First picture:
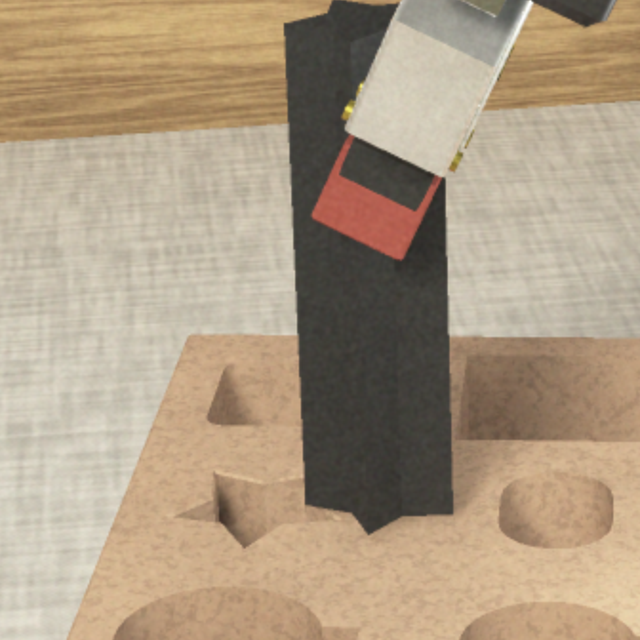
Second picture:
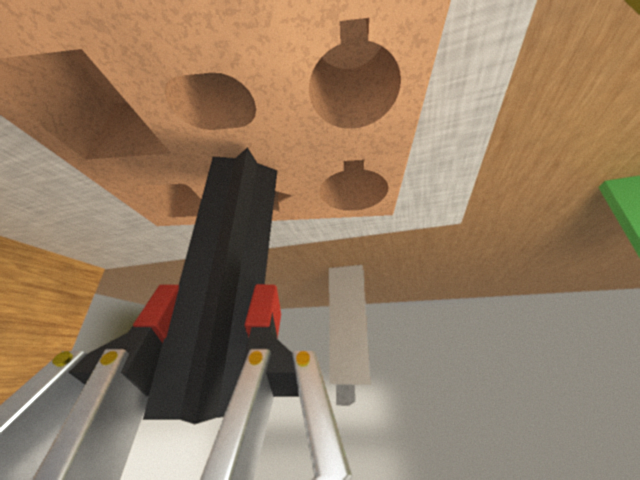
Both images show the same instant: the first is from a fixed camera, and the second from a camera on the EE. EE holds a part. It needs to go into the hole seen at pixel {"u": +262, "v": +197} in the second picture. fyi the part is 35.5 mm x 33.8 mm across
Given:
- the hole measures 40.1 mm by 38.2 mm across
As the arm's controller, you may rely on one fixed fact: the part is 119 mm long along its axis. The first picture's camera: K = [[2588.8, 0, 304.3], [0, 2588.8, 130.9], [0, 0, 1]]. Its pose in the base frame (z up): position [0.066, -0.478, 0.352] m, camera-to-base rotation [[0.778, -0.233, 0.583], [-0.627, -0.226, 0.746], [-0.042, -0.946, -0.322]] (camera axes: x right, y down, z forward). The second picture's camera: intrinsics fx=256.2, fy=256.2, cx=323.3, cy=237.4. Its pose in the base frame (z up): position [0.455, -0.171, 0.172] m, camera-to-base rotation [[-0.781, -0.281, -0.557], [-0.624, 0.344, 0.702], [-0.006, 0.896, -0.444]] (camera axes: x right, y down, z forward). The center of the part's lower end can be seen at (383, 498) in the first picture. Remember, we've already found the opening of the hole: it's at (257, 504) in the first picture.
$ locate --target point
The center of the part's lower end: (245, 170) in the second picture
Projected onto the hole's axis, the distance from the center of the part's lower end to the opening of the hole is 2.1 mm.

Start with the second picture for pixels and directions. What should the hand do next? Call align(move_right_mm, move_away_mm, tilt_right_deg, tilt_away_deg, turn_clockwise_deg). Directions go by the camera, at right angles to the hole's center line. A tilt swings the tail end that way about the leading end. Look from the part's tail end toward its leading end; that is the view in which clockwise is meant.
align(12.4, 27.8, 0, 0, -6)
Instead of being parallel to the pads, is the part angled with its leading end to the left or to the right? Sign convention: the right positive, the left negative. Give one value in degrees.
0
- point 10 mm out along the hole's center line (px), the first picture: (255, 466)
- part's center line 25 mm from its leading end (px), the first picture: (380, 402)
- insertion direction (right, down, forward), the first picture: [0.04, 0.95, 0.32]
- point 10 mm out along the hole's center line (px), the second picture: (260, 209)
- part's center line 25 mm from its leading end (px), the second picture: (239, 206)
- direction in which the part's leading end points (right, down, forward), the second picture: [0.01, -0.90, 0.45]
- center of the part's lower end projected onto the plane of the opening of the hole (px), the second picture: (246, 167)
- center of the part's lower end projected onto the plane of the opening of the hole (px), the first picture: (383, 506)
